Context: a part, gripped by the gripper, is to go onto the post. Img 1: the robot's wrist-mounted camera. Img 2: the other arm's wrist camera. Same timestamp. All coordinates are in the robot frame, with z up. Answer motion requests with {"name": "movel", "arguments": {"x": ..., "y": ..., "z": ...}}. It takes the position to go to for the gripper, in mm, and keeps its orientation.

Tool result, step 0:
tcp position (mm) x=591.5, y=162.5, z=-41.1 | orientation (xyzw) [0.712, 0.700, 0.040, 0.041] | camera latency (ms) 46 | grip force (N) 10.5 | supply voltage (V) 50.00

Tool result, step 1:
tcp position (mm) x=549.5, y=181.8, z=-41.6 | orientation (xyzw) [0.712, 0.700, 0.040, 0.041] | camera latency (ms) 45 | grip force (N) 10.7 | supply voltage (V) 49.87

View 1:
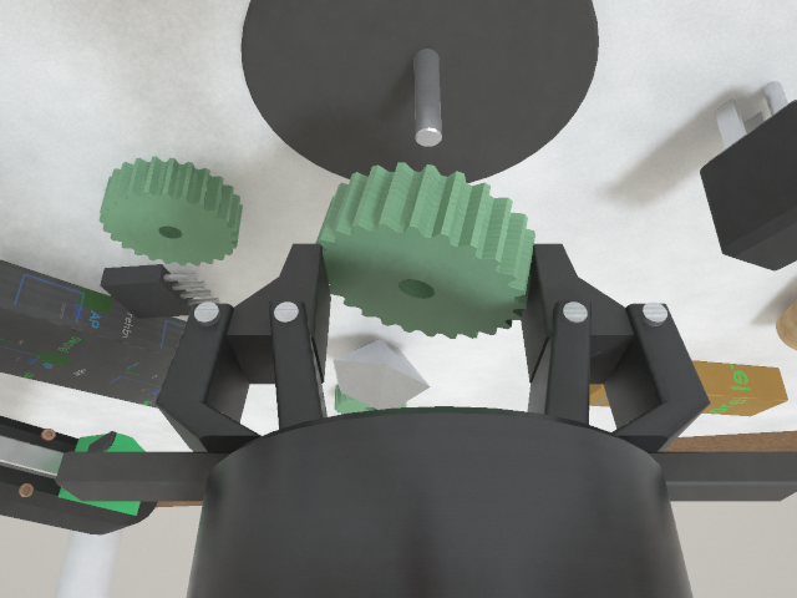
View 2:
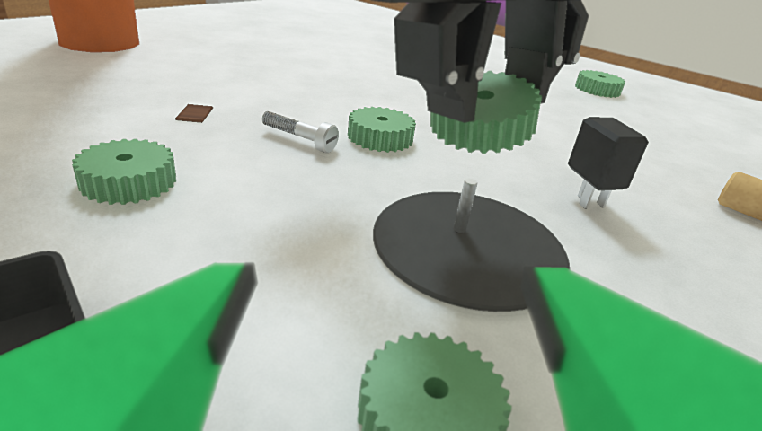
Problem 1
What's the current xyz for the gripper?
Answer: x=549.5, y=181.8, z=-41.6
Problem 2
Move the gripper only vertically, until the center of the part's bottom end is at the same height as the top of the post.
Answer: {"name": "movel", "arguments": {"x": 549.5, "y": 181.8, "z": -70.7}}
